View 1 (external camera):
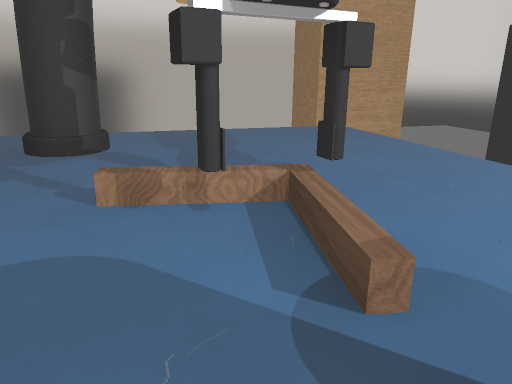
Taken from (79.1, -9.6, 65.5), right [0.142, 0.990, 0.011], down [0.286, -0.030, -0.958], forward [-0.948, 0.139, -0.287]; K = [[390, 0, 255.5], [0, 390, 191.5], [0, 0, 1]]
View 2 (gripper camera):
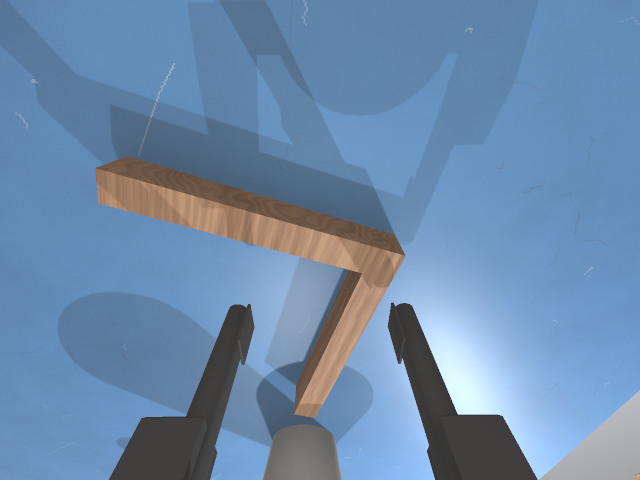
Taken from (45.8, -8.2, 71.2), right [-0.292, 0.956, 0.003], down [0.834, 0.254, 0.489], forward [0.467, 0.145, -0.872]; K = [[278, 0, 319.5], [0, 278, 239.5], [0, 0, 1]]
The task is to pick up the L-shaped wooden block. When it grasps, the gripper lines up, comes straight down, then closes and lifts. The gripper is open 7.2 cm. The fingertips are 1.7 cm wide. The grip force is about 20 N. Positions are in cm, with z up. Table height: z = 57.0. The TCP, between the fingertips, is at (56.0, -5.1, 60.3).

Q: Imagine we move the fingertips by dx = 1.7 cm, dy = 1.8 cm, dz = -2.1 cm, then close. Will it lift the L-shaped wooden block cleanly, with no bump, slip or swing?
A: Yes.
